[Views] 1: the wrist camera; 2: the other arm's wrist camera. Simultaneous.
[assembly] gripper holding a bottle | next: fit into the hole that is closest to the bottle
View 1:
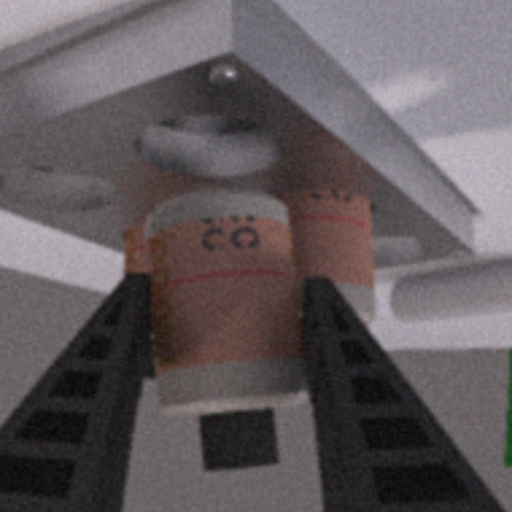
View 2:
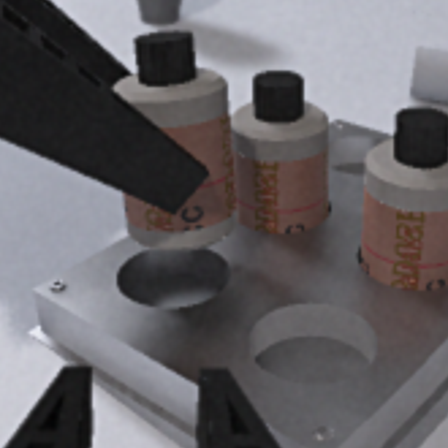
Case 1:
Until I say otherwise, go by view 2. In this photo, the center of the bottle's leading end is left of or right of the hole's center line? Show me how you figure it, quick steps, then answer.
Leading end at (182,230), hole at (173,274)
Gap along the axis ≈ 13.4 mm
Pushed straight in, it lands at (186,269)
Its miss has a component of 13.1 px right
Scale that way ≈ 3.37 px/mm
Offset = 13.1 / 3.37 = 3.9 mm
=> right

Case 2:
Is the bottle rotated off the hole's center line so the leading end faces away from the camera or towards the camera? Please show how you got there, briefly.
If it were straight, the bottle would be seen about 60° from end-on
It's seen about 66° from end-on
Its back end leans 66 - 60 = 6° away from the camera, so its leading end points towards the camera
=> towards

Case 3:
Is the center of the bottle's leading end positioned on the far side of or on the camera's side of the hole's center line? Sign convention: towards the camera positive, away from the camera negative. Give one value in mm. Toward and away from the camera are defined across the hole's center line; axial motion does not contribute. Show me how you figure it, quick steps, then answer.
View 2: leading end at (182,230), hole at (173,274)
View 1: leading end at (215,210), hole at (209,149)
Let g be the gap along the axis, d the offset away from view 2's camera, and s the offset to the right in view 2
s ≈ 3.9 mm
In view 2 it looks 12.3 mm out along the axis: 0.84 g + 0.55 d - 0.01 s = 12.3
In view 1 it looks 1.7 mm across the axis (right is positive): 0.99 d - 0.12 s = 1.7
Solving: g = 13.3 mm, d = 2.2 mm
=> -2.2
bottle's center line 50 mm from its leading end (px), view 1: (238,434)
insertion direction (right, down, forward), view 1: [0.01, -0.93, 0.36]
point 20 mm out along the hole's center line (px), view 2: (168,215)
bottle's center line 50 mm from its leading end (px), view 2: (165,61)
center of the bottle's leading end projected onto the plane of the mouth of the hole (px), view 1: (216,156)
